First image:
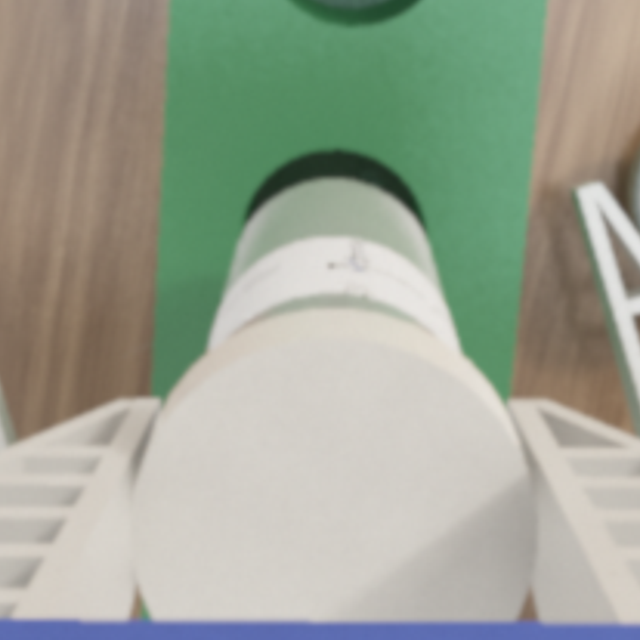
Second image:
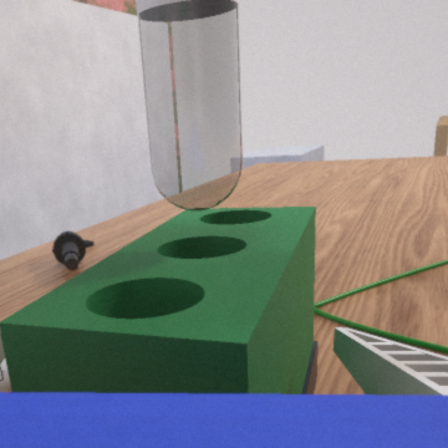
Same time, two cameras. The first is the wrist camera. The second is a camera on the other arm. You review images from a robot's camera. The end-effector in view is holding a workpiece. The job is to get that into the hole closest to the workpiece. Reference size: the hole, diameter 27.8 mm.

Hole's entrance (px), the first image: (333, 242)
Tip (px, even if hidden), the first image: (332, 259)
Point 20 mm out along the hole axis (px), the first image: (333, 270)
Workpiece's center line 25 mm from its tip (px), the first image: (332, 299)
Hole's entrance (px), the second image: (201, 246)
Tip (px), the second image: (198, 209)
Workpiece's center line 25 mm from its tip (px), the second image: (193, 122)
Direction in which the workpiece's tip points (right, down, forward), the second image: [0.09, 0.94, 0.33]
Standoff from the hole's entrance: 12 mm
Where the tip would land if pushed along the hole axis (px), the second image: (201, 246)
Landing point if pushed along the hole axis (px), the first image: (332, 243)

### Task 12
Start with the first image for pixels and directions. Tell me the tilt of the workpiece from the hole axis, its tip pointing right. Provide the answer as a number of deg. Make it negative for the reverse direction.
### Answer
0

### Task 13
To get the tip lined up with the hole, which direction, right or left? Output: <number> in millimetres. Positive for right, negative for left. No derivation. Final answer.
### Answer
0

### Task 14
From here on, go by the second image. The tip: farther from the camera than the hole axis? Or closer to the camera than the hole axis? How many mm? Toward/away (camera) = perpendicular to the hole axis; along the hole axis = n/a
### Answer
0 mm

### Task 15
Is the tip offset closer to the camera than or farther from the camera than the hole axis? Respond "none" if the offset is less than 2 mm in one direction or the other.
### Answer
none
